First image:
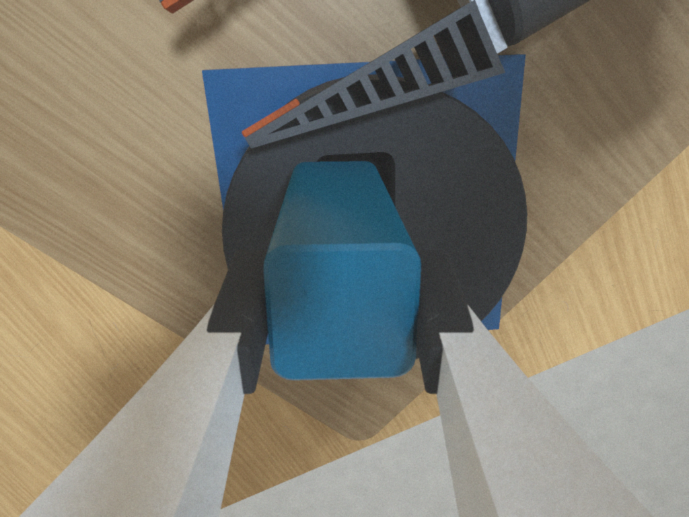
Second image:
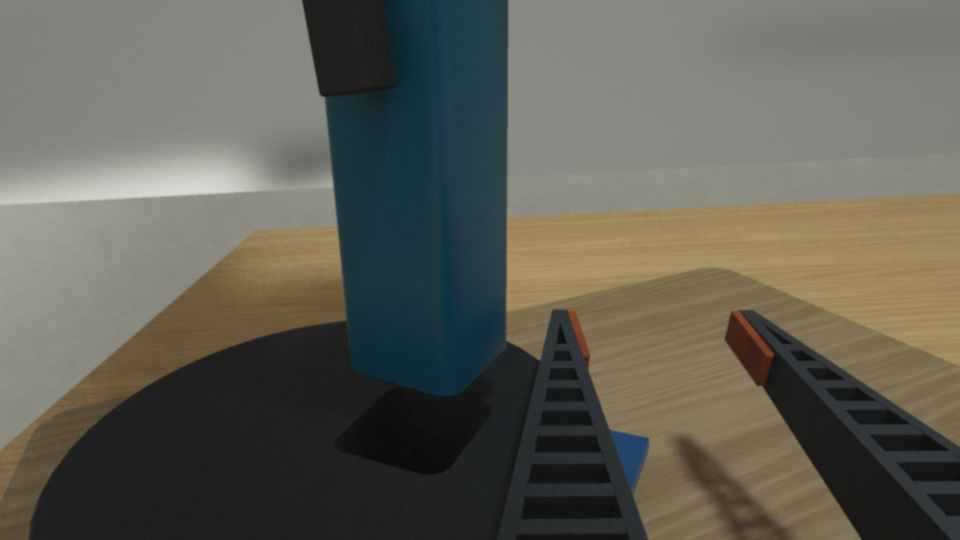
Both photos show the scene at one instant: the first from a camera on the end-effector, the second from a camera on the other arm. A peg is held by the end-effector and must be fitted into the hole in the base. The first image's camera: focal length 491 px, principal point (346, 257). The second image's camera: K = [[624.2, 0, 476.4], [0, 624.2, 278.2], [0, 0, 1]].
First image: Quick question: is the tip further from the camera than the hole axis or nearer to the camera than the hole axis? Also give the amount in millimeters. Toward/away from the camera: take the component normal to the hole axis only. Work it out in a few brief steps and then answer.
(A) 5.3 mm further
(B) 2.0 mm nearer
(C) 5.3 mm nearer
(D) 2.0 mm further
The first image: tip at (335, 202), hole at (356, 192)
The second image: tip at (431, 358), hole at (415, 425)
Let g be the gap along the axis, d the offset away from the first image's camera, and s the offset to the right in the first image
s ≈ -8.5 mm
In the first image it looks 1.8 mm out along the axis: 0.29 g + 0.95 d + 0.07 s = 1.8
In the second image it looks 16.0 mm out along the axis: 0.83 g + 0.26 d - 0.5 s = 16.0
Solving: g = 14.8 mm, d = -2.0 mm
Final answer: B
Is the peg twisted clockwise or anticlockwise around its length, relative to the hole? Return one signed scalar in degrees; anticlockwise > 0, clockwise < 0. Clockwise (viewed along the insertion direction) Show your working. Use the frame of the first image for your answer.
Across its tip, its midline runs from (296, 203) to (374, 202)
Matched to the hole, that would run from (296, 204) to (374, 200)
So it's rolled about 2° clockwise
Final answer: -2
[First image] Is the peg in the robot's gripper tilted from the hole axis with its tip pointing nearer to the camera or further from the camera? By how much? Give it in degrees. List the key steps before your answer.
If it were straight, the peg would be seen about 18° from end-on
It's seen about 15° from end-on
Its back end leans 18 - 15 = 3° nearer to the camera, so its tip points further from the camera
Final answer: Further, 3°
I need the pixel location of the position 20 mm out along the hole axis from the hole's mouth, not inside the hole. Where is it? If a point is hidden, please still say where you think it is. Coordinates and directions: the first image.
(359, 208)
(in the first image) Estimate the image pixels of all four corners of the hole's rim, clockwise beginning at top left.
(314, 155), (395, 151), (395, 227), (319, 231)
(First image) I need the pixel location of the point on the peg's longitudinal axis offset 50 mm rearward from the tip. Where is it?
(338, 249)
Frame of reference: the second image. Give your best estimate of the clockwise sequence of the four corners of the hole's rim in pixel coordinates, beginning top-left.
(325, 447), (396, 383), (498, 404), (441, 479)
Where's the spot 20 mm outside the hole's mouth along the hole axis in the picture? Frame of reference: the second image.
(408, 355)
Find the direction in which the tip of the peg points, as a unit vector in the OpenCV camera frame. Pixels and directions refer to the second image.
[0.01, 0.93, 0.37]
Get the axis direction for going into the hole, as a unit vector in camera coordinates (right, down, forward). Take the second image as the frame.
[0.06, 0.93, 0.36]
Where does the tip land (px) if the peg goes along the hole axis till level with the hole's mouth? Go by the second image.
(435, 407)
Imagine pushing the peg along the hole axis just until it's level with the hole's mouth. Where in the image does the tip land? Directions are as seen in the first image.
(334, 191)
